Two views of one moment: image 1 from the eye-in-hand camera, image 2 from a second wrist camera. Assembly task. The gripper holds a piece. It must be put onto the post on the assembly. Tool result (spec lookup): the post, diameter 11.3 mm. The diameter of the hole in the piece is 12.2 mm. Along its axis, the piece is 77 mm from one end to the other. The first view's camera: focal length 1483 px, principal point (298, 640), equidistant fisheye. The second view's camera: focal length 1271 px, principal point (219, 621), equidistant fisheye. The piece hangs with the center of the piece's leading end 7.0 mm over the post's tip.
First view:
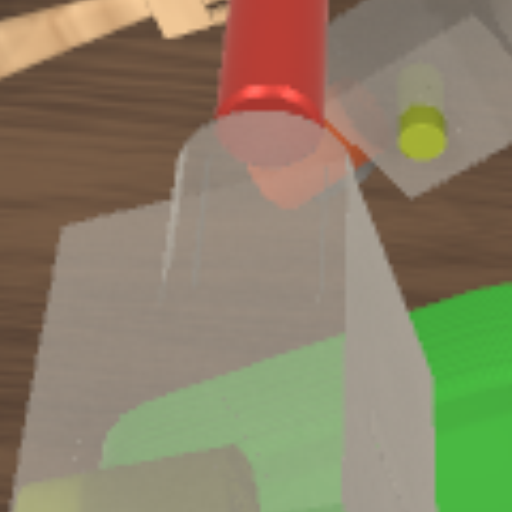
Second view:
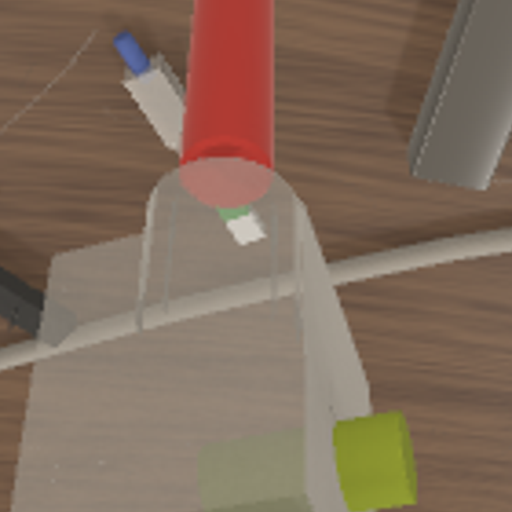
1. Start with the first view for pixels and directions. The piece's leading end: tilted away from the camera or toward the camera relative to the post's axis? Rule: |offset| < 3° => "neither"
neither
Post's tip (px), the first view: (268, 132)
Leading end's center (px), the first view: (265, 176)
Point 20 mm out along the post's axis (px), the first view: (258, 267)
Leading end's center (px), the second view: (224, 214)
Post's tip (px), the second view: (225, 176)
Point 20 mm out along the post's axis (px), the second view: (220, 292)
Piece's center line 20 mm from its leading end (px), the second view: (218, 339)
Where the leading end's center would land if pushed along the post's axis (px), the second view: (225, 176)
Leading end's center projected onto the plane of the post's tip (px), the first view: (268, 132)
